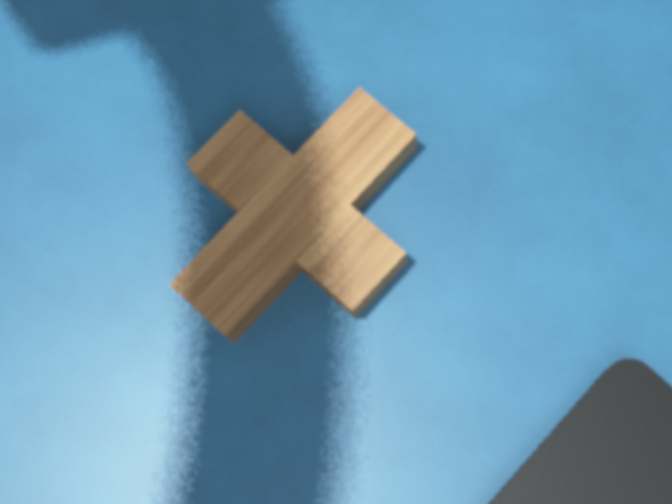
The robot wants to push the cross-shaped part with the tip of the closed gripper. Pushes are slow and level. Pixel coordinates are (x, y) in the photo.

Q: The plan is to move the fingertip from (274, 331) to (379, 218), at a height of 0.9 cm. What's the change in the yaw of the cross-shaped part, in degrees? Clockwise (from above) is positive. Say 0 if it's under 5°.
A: -36
